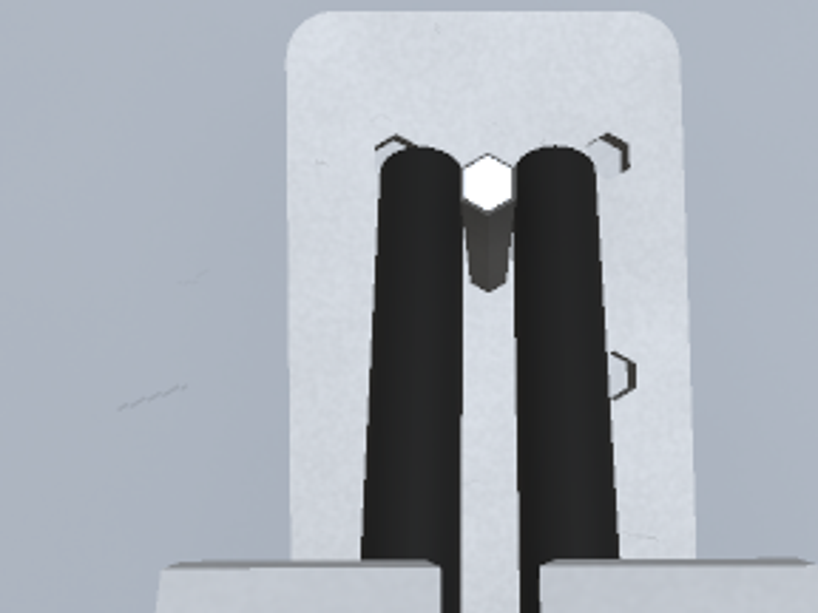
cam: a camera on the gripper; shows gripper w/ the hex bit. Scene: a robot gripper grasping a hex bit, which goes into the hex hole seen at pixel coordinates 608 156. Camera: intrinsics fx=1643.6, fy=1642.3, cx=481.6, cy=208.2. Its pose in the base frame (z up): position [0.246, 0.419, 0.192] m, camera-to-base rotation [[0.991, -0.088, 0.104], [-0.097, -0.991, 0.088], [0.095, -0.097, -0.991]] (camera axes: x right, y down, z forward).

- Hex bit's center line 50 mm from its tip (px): [487, 201]
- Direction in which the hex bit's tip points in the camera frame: [0.00, 0.14, 0.99]
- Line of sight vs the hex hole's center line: 12°
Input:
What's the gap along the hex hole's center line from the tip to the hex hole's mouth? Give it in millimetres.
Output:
Unclear when looking along the axis: roughly 0 to 13 mm. A look from the side would help.
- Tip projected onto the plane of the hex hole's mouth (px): [486, 273]
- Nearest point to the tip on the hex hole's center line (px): [611, 154]
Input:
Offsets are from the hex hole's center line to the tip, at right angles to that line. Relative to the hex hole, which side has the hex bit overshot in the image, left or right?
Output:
Left
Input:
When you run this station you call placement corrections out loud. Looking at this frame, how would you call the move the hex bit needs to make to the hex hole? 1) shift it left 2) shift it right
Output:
2
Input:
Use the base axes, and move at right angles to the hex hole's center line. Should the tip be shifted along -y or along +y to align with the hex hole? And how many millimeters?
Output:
+y, 11.0 mm
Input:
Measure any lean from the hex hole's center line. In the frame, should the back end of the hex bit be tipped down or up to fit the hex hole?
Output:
down
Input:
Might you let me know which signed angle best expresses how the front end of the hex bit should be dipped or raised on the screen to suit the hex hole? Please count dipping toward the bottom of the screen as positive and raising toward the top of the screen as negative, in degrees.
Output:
-2°
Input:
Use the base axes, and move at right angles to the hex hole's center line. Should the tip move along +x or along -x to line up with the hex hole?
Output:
+x
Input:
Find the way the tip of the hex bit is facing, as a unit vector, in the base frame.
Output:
[0.09, -0.05, -0.99]
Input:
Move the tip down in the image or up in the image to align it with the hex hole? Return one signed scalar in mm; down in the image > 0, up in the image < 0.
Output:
-12.3
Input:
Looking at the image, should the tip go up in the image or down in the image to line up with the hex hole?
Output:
Up
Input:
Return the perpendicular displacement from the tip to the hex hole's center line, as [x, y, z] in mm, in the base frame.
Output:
[13.9, 11.0, 0.0]
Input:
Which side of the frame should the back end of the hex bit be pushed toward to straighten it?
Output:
Right
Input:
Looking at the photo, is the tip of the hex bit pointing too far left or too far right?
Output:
It's pointing too far right.
